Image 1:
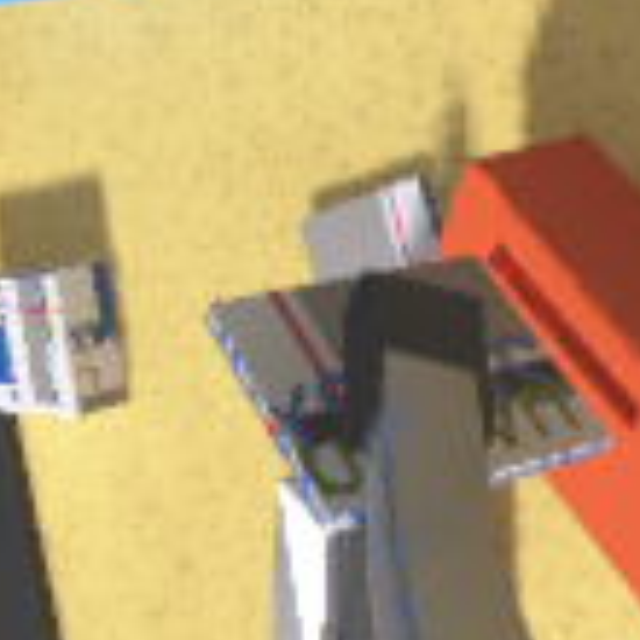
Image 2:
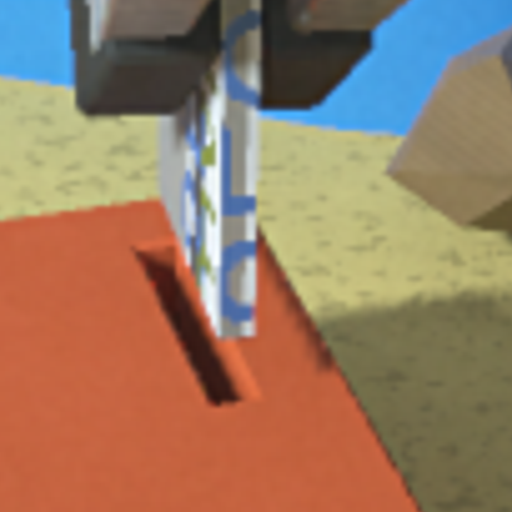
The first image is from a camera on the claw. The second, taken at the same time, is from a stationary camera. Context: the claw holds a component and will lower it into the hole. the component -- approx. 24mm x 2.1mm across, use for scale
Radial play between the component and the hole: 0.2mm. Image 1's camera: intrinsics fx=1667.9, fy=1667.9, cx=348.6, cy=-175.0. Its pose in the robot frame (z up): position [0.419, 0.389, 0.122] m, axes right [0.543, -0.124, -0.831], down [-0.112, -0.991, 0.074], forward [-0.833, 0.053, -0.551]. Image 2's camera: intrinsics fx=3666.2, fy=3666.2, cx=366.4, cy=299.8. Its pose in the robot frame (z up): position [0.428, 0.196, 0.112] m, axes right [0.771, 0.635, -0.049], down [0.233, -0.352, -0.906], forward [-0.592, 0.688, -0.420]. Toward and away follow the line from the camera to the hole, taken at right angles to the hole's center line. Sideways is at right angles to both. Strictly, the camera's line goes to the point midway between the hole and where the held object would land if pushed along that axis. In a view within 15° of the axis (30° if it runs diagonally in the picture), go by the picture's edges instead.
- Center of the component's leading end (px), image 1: [537, 348]
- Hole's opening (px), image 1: [558, 328]
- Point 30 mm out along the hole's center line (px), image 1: [307, 408]
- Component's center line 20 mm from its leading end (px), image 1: [373, 386]
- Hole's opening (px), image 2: [193, 317]
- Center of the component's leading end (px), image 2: [203, 263]
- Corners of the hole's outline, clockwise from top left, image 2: [137, 244], [173, 239], [255, 396], [214, 402]
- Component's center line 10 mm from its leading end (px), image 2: [206, 109]
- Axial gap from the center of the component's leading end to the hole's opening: 0.004 m
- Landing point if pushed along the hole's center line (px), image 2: [208, 328]
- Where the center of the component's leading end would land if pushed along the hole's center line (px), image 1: [571, 337]

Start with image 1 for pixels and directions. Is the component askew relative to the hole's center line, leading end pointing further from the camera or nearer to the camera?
Further

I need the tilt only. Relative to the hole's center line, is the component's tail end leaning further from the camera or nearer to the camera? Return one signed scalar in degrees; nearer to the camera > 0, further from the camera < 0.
4

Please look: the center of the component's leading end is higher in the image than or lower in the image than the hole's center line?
Lower

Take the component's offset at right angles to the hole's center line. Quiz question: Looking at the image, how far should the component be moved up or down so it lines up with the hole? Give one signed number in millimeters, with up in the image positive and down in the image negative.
+1 mm

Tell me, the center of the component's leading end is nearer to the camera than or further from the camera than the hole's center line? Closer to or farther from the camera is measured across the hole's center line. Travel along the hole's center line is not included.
Nearer

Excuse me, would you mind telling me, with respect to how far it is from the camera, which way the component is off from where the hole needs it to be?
Too near the camera

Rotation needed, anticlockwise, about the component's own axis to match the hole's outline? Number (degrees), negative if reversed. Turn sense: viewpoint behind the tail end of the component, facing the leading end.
3

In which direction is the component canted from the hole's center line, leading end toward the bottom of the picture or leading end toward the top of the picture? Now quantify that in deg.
3° down
